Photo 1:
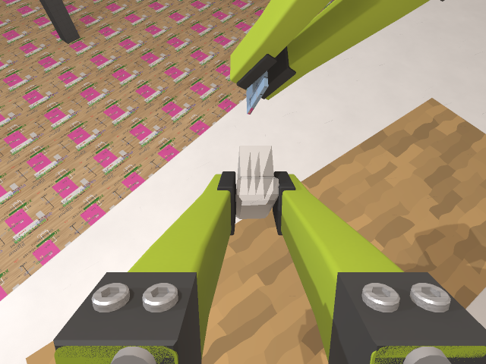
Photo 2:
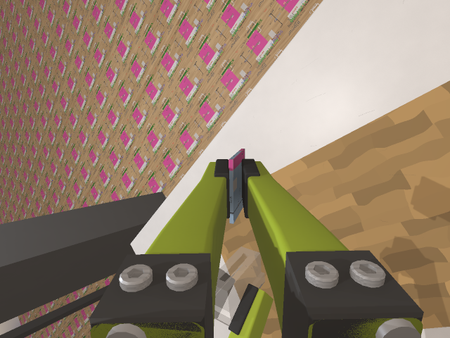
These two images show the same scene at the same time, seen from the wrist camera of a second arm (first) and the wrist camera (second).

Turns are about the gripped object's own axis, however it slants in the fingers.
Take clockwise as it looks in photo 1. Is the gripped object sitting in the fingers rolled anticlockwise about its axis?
Yes
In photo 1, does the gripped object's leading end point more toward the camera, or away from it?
Toward
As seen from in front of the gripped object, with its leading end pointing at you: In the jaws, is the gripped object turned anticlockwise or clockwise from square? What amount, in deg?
17° anticlockwise
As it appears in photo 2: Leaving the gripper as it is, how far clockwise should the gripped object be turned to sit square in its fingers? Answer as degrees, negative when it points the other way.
-17
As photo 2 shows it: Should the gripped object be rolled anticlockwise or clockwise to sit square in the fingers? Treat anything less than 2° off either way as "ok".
Anticlockwise
